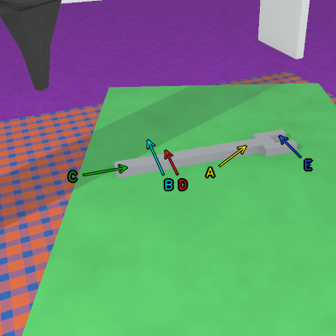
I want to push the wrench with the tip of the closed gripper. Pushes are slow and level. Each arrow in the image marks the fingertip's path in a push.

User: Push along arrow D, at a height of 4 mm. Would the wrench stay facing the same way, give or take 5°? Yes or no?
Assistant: No

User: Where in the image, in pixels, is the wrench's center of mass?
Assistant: [215, 152]

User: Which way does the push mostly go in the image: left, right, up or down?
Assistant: up

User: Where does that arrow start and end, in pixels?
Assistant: From [177, 174] to [165, 150]
